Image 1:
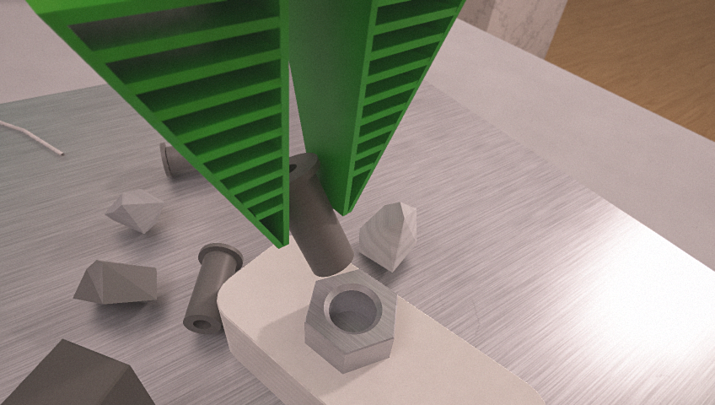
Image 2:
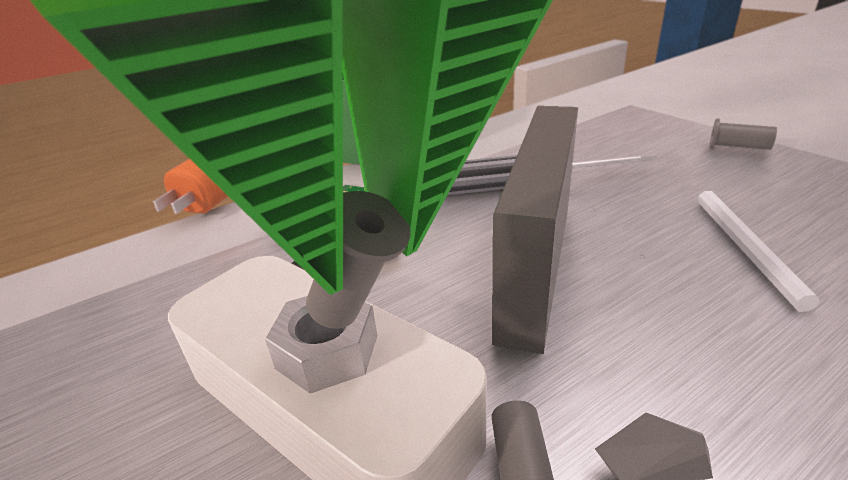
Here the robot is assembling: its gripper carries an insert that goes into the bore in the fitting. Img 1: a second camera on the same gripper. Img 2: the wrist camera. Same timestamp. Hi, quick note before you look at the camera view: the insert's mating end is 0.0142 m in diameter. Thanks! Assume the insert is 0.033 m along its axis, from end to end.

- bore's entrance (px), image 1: (353, 307)
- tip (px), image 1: (332, 260)
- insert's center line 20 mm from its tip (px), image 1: (306, 209)
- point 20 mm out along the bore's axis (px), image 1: (357, 268)
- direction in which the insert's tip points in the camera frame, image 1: [0.36, 0.81, 0.46]
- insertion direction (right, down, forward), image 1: [-0.07, 0.73, 0.68]
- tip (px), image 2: (332, 305)
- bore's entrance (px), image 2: (320, 321)
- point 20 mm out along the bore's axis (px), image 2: (306, 266)
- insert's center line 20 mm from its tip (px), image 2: (353, 259)
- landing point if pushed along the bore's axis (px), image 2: (340, 339)
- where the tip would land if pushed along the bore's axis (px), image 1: (331, 285)

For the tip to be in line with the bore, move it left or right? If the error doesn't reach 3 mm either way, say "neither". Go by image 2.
left

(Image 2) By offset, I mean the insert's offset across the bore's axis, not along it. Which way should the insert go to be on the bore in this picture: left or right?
left

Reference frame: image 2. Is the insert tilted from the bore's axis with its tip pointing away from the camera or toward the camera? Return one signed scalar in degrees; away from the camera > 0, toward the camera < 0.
+21

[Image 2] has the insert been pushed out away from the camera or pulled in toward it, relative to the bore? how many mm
pulled in toward the camera, 10.1 mm

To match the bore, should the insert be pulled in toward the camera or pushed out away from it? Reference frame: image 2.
Pushed out

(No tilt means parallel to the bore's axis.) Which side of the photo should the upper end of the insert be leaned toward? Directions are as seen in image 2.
The left.

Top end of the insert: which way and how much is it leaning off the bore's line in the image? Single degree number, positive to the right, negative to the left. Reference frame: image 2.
20°
